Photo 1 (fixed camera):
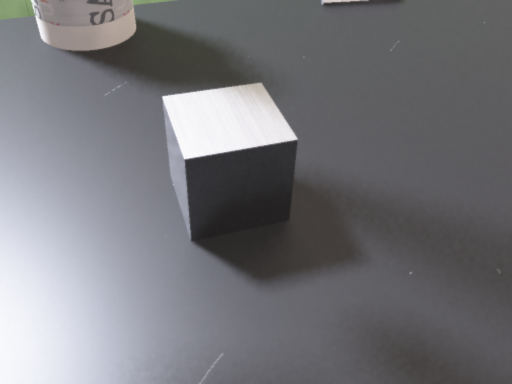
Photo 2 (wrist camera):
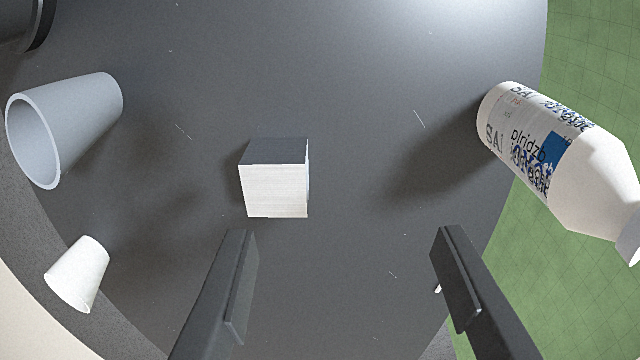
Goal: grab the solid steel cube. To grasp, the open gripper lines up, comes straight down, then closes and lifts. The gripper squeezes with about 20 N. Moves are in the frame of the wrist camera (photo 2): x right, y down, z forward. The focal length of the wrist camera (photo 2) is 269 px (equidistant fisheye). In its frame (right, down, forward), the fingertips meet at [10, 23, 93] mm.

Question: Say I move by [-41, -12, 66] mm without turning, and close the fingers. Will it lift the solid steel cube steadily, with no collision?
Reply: No

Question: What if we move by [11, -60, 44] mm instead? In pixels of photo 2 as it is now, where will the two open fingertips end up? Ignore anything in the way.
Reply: [297, 109] and [417, 112]

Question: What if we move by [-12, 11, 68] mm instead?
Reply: [263, 236] and [369, 235]

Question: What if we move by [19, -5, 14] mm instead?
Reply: [311, 225] and [459, 220]

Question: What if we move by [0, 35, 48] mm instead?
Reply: [279, 284] and [394, 281]
